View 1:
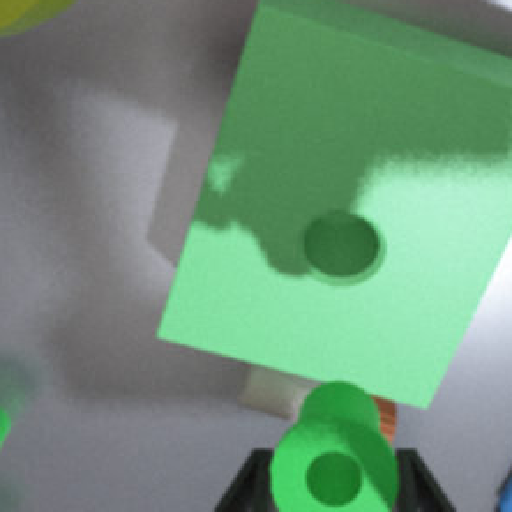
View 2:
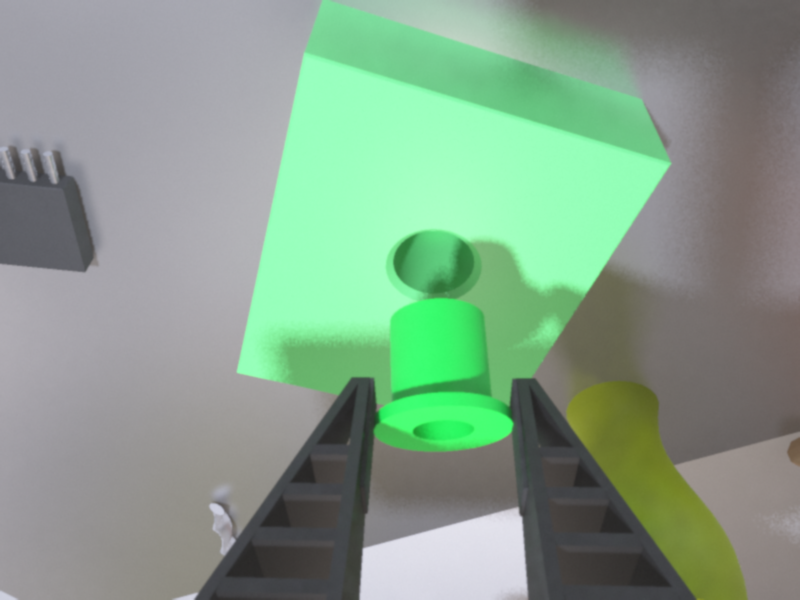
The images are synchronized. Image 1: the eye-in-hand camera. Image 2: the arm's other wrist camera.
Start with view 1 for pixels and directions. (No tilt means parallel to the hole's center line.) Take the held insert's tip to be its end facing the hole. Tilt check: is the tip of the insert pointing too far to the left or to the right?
right

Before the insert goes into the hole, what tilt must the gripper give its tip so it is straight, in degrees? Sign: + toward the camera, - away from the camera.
+19°

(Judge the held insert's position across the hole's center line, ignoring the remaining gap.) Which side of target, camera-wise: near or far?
Far.

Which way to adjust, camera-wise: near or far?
Near.

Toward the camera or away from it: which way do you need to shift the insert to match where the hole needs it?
Toward

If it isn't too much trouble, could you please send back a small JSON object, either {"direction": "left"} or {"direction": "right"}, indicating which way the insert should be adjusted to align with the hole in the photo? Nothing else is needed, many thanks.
{"direction": "right"}

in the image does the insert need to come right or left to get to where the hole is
right
